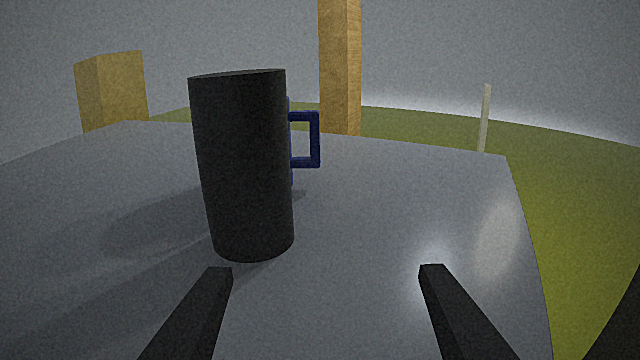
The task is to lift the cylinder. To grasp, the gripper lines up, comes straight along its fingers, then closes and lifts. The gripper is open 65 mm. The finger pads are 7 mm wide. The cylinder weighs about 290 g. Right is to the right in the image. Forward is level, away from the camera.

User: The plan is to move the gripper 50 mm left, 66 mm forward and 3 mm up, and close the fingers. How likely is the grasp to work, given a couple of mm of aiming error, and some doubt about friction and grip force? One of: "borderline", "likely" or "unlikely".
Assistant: unlikely

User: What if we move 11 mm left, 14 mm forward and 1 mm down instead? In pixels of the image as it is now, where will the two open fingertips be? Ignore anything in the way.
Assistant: (214, 251) and (381, 251)

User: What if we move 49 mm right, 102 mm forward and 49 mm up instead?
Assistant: (349, 90) and (453, 93)
